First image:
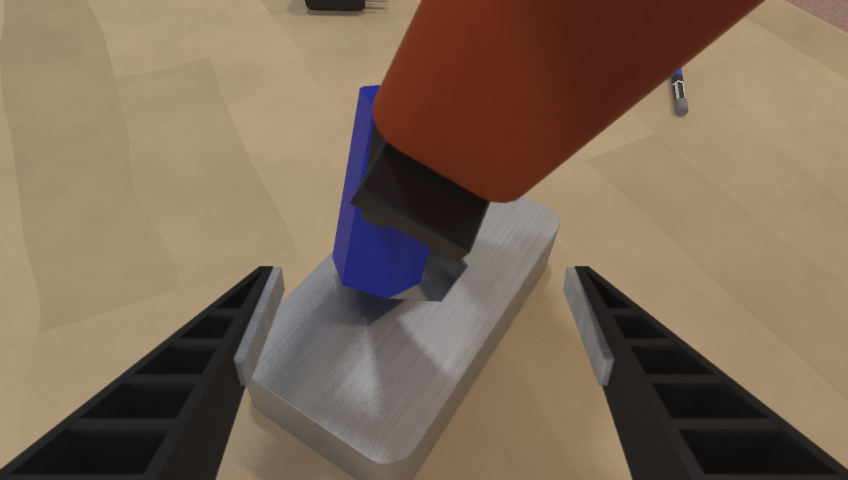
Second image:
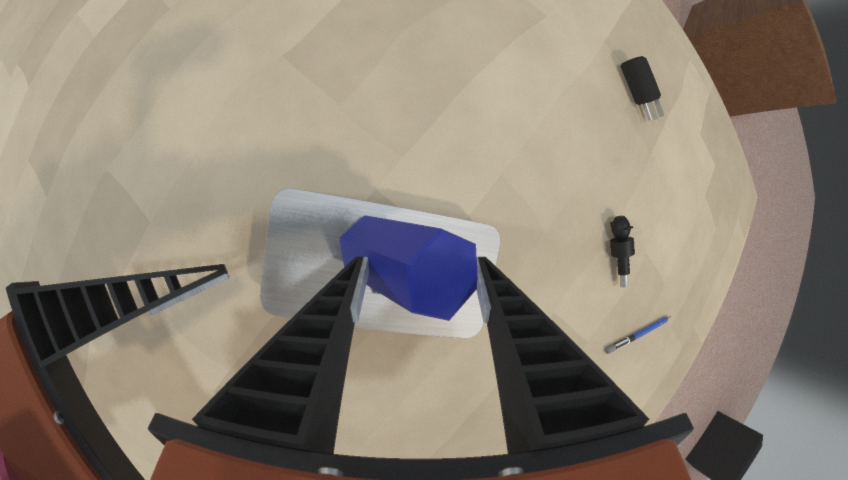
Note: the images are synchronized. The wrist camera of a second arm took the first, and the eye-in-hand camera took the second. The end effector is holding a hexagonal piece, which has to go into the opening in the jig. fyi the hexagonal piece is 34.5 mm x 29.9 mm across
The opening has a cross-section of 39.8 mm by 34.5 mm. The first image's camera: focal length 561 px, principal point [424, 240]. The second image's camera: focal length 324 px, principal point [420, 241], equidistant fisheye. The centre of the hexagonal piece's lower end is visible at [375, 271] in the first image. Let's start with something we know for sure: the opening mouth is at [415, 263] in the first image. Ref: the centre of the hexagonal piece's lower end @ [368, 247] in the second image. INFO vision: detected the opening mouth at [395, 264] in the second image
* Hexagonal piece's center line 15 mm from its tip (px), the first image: [382, 237]
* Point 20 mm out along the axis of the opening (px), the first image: [417, 228]
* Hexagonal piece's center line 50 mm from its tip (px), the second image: [421, 267]
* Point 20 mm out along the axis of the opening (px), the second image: [402, 270]
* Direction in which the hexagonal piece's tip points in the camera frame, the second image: [-0.54, -0.14, 0.83]
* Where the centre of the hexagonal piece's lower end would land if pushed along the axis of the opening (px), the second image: [367, 246]
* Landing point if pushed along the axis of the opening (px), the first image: [375, 283]

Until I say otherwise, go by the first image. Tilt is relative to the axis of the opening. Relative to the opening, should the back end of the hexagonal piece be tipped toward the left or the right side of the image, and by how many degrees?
Toward the left side, 10 degrees

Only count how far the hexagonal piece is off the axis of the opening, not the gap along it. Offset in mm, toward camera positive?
10.4 mm

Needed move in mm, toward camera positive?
-10.4 mm

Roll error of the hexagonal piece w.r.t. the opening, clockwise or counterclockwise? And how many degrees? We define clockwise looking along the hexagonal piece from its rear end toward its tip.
Clockwise, 11°

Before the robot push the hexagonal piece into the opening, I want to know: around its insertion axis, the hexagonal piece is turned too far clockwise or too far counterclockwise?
Too far clockwise

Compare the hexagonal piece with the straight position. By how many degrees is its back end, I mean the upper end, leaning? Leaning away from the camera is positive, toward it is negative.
+17°

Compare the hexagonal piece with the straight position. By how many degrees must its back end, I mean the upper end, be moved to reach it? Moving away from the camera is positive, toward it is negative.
-17°

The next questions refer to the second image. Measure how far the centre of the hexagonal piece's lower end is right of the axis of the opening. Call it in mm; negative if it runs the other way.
-15.5
